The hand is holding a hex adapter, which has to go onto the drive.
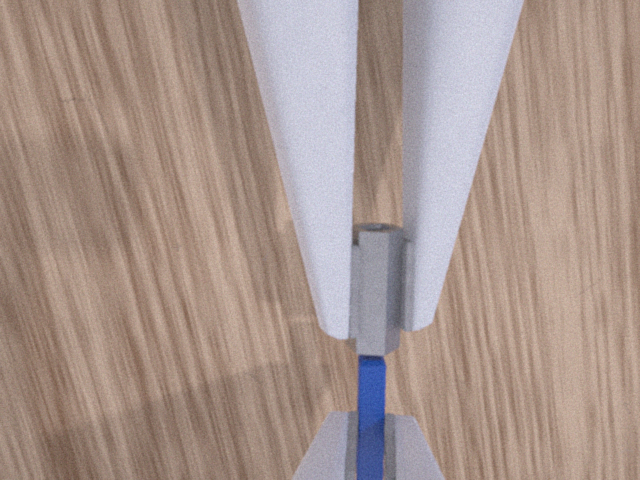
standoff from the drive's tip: 2.6 mm
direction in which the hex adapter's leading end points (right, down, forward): [-0.01, 0.98, 0.22]
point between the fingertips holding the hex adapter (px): [376, 330]

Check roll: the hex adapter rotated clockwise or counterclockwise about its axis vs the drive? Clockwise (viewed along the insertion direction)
counterclockwise

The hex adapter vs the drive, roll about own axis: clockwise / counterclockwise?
counterclockwise
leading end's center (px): [372, 346]
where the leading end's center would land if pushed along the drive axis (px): [372, 356]
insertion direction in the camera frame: [0.00, 0.98, 0.21]
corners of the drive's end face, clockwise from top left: [360, 352], [381, 352], [384, 361], [362, 361]
